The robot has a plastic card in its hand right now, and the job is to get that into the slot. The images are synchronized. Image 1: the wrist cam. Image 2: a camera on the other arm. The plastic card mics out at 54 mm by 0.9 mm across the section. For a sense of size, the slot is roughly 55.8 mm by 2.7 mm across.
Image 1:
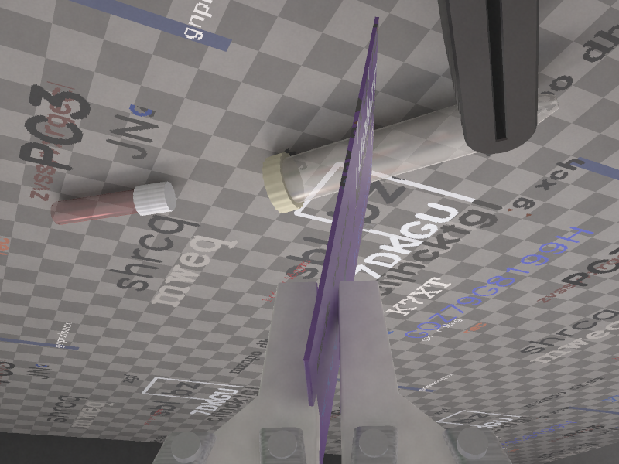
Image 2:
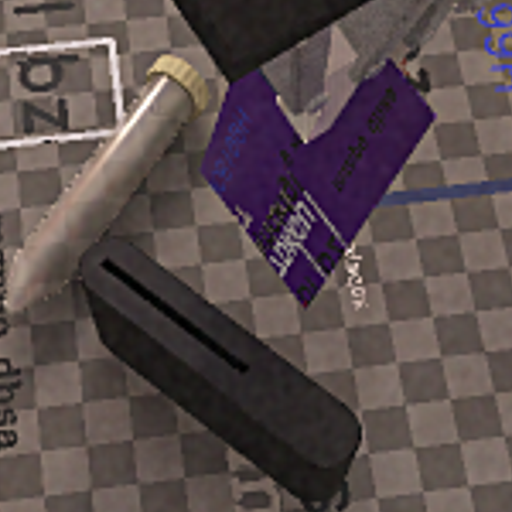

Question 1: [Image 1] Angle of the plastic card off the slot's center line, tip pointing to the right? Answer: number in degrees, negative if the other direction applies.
11

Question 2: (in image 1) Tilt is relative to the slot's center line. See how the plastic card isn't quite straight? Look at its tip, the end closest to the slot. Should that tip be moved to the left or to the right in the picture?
Left

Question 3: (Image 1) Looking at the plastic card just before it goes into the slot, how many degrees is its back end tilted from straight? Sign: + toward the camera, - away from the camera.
+9°

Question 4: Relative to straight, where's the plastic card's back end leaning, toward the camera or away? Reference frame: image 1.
It's leaning toward the camera.

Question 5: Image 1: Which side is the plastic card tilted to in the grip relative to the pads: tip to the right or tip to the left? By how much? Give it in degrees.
right, 10°

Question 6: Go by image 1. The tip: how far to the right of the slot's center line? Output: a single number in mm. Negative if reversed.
-32.4

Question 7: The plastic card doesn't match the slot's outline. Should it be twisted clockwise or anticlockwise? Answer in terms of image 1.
anticlockwise

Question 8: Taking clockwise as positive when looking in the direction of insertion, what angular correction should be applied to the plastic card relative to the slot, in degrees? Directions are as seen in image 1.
-13°
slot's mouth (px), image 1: (497, 74)
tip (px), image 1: (373, 107)
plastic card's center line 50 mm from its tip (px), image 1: (343, 265)
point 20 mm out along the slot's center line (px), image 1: (513, 134)
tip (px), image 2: (252, 239)
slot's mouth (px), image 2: (173, 315)
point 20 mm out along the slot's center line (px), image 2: (169, 282)
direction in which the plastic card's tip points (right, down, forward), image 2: [-0.25, 0.30, 0.92]
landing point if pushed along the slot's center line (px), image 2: (252, 248)
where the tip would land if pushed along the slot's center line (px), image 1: (371, 92)
